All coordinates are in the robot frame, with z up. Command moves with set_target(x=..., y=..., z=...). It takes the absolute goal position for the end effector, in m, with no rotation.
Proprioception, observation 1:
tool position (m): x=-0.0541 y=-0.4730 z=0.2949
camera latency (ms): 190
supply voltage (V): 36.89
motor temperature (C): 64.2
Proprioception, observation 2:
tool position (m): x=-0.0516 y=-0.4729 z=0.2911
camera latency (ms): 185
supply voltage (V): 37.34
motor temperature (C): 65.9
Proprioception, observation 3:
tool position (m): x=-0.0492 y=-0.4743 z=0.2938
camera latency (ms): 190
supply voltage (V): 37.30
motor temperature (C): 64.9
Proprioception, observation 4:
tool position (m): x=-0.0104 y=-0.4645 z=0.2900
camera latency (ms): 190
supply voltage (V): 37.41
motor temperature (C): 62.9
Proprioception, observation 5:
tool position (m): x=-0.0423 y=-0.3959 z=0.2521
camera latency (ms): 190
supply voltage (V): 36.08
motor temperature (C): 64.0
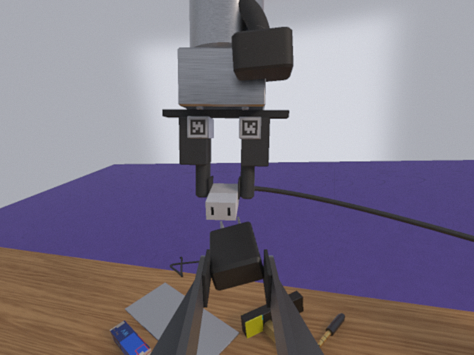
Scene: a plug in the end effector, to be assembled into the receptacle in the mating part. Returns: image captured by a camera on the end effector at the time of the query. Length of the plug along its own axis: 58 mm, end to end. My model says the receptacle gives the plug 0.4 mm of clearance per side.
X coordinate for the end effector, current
-0.0423

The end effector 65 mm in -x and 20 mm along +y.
set_target(x=-0.1073, y=-0.3759, z=0.2521)
